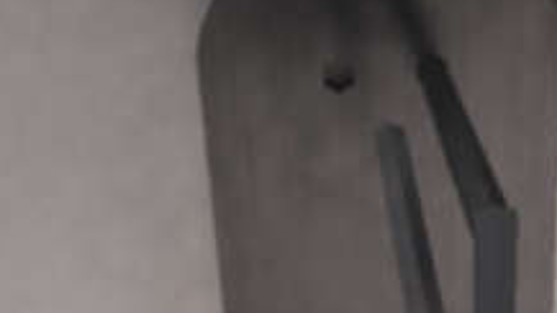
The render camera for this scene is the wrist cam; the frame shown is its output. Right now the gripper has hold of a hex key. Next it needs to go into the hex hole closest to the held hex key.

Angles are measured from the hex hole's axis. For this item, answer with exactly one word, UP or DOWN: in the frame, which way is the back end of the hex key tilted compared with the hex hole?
DOWN
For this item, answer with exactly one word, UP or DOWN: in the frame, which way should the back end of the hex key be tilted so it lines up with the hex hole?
UP
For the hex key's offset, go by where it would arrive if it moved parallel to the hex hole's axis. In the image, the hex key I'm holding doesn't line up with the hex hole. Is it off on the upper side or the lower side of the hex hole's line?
lower
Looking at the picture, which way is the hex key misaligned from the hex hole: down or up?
Down
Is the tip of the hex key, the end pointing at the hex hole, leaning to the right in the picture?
No
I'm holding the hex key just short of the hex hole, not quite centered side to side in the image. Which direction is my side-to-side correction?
Leftward.
